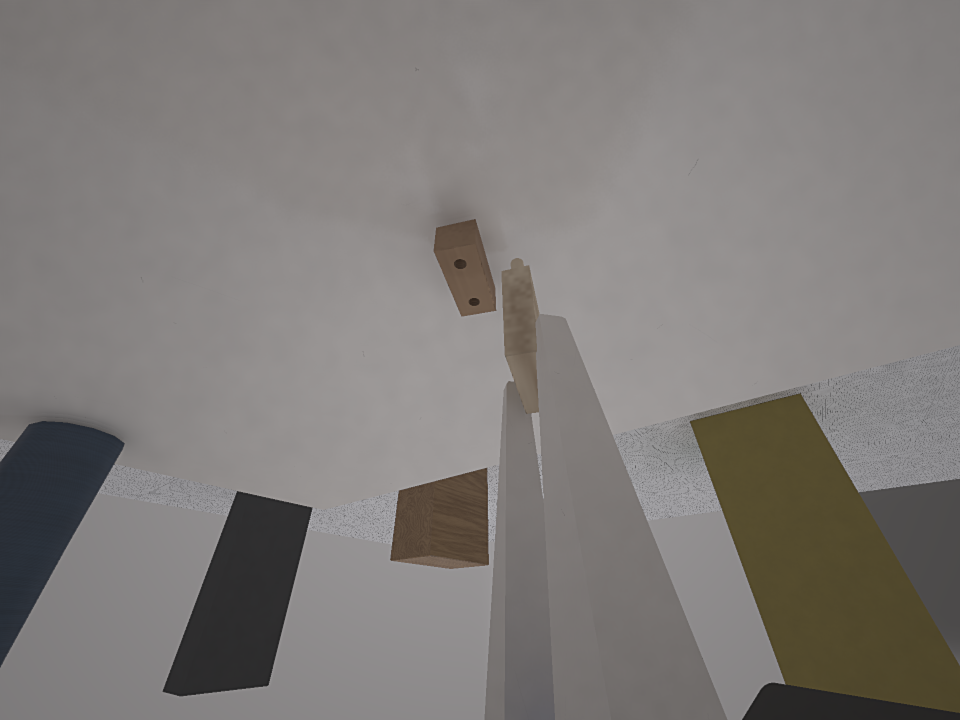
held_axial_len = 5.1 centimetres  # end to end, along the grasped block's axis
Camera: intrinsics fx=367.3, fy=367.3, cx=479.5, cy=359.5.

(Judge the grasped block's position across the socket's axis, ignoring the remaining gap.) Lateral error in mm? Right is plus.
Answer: 24 mm

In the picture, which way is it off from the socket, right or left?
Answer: right

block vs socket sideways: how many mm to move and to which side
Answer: 24 mm, left

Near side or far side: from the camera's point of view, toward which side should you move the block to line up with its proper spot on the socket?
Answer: Far side

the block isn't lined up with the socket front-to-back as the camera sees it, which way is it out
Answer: forward, toward the camera

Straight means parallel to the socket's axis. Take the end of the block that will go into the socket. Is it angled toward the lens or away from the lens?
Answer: Away from the lens

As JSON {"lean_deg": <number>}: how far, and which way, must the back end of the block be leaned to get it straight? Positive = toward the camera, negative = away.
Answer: {"lean_deg": -2}

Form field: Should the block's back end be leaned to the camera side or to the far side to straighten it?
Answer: The back end should be leaned 2° to the far side.

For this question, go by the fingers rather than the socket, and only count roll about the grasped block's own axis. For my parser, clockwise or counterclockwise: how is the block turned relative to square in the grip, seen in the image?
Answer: counterclockwise

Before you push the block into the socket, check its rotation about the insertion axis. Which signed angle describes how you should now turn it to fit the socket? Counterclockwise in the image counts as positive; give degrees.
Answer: -2°

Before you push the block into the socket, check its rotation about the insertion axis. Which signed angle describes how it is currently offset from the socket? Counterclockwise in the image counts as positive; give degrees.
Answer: +2°

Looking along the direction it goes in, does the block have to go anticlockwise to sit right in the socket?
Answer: No
